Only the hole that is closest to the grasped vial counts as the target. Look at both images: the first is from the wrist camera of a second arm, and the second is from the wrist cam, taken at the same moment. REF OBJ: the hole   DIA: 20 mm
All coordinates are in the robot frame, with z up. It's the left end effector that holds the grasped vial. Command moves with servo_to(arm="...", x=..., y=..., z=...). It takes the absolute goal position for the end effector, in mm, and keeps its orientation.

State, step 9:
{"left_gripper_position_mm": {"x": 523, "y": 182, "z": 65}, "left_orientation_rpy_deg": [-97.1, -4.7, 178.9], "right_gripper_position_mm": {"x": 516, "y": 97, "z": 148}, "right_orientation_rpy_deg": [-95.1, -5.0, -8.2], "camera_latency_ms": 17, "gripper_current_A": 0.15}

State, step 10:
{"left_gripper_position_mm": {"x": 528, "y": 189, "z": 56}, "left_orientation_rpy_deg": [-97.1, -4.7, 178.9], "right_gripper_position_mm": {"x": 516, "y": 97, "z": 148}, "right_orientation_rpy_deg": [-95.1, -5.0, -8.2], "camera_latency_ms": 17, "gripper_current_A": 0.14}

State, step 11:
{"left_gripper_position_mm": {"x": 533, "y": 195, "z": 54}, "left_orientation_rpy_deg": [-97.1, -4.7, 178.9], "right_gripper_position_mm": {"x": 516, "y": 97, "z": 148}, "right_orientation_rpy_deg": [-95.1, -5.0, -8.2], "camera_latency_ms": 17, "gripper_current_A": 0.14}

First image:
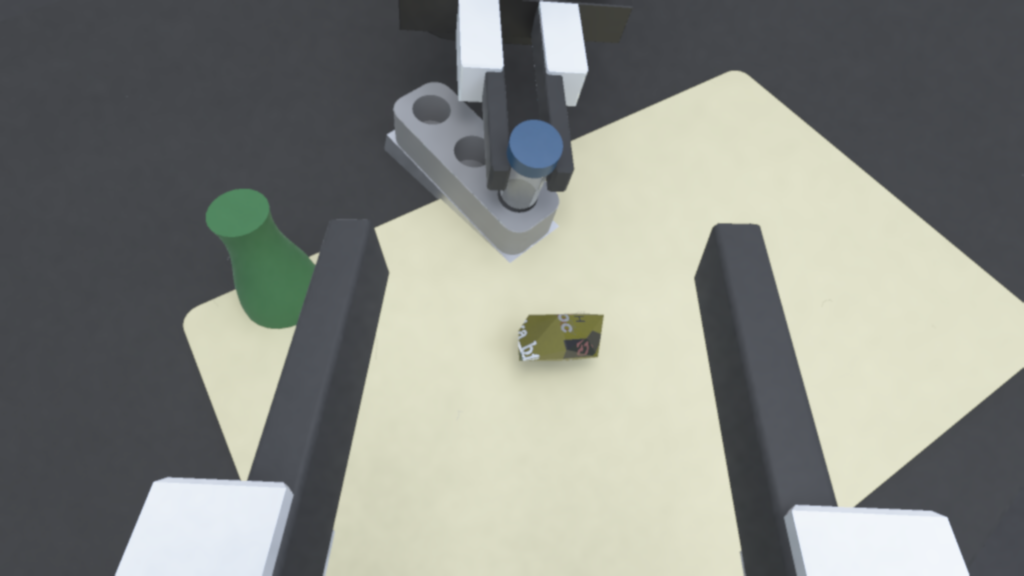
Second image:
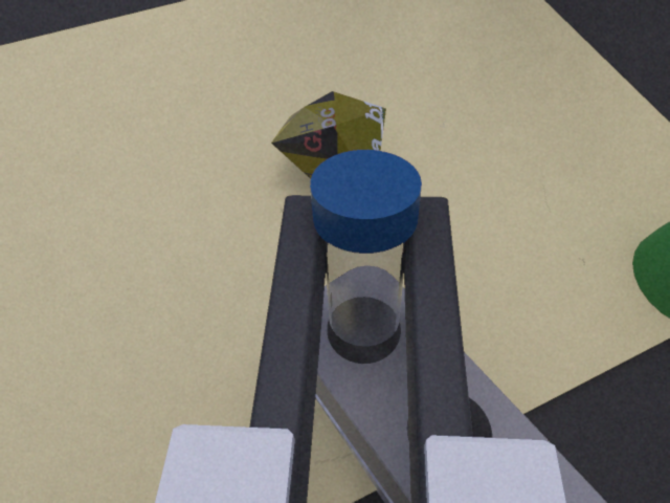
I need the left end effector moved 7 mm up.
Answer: servo_to(arm="left", x=533, y=195, z=61)
